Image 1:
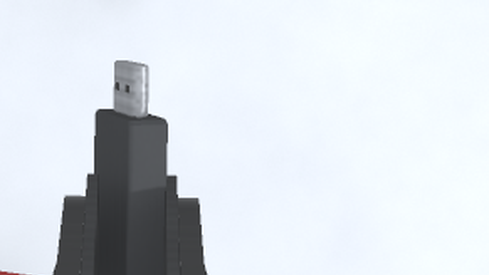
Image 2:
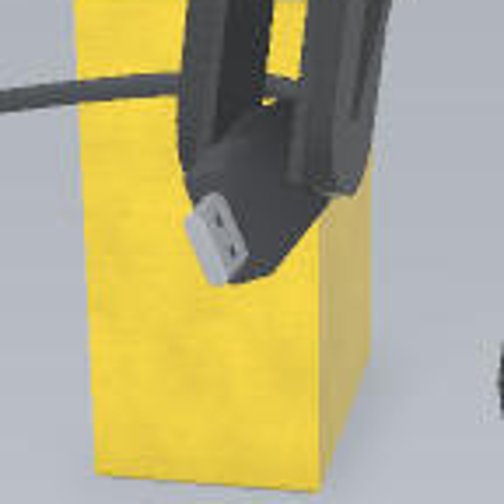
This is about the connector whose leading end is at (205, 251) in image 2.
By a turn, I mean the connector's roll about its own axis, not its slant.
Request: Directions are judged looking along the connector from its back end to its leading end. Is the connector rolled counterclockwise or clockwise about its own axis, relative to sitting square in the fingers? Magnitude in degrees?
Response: clockwise, 23°

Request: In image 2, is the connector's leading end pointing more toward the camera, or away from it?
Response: toward
